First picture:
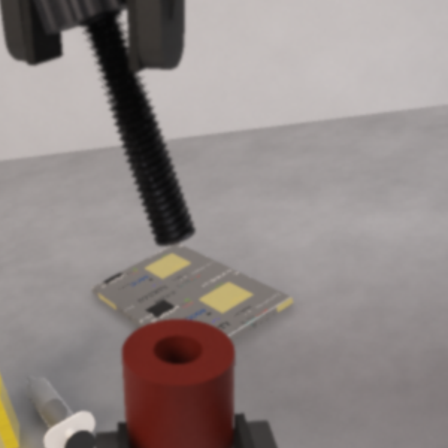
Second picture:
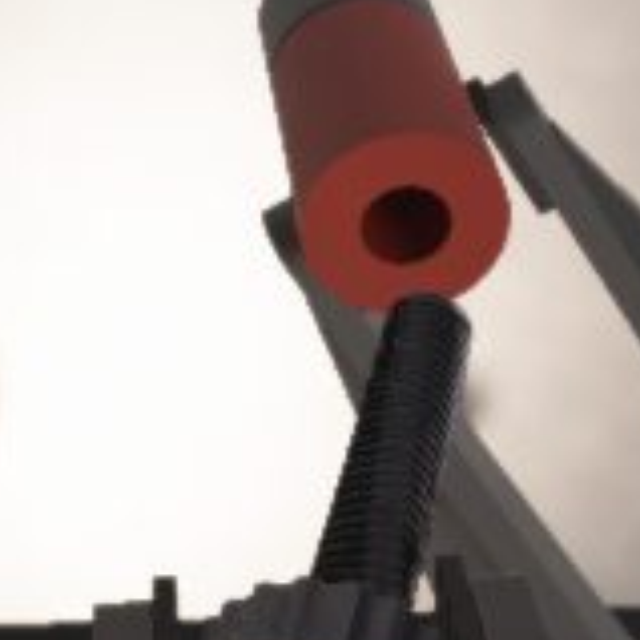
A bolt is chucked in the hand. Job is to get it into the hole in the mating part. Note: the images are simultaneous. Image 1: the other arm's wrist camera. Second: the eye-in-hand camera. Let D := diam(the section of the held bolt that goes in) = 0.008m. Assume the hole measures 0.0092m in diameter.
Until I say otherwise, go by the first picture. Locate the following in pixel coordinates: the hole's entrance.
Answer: (177, 349)
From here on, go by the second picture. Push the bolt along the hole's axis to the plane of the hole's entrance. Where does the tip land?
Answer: (391, 196)
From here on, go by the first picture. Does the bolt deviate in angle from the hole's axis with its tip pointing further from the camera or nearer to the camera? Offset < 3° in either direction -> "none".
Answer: nearer
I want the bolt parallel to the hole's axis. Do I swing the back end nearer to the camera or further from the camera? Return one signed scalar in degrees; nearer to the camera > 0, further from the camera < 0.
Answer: 8
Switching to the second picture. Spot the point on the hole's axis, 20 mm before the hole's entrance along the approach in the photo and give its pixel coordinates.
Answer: (443, 350)
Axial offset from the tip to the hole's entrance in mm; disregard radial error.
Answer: 21.2 mm
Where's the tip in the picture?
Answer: (429, 327)
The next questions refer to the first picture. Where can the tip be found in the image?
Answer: (175, 237)
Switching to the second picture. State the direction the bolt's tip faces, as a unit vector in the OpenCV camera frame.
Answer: [0.26, -0.39, 0.88]
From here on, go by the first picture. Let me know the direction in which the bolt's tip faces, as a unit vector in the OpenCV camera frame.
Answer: [0.32, 0.93, 0.19]
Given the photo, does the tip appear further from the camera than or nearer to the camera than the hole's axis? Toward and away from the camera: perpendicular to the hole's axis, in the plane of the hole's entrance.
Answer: further
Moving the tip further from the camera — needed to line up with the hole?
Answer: no
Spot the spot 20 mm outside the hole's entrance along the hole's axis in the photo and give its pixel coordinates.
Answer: (176, 253)
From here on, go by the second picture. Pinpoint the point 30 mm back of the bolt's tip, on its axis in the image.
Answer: (366, 569)
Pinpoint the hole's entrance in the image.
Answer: (406, 225)
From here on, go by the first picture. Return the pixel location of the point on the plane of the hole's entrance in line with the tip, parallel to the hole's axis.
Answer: (177, 337)
